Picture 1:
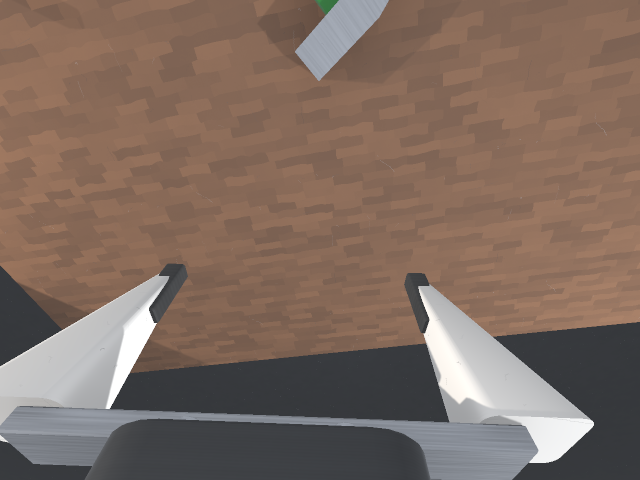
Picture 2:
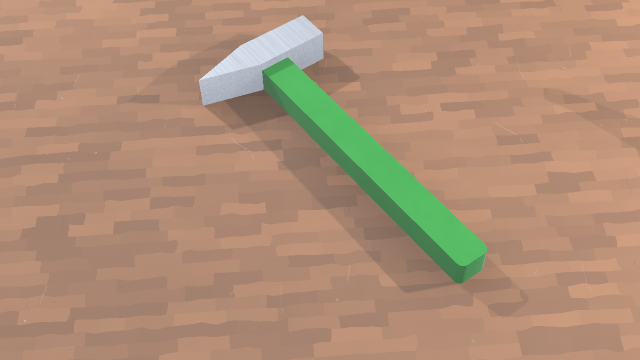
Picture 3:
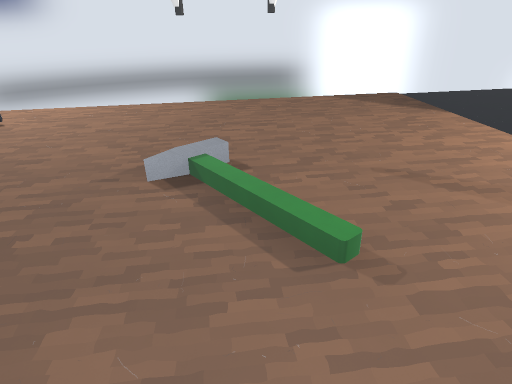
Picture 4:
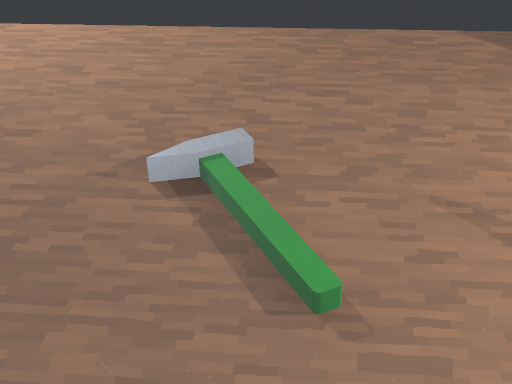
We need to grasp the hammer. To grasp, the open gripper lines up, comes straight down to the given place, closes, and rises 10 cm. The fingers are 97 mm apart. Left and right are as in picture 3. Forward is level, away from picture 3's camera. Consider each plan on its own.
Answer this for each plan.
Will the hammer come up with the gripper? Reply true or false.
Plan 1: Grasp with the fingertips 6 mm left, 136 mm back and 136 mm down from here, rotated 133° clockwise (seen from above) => true
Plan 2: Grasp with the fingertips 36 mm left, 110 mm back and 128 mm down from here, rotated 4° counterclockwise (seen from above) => true
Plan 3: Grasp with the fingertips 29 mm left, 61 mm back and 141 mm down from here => false
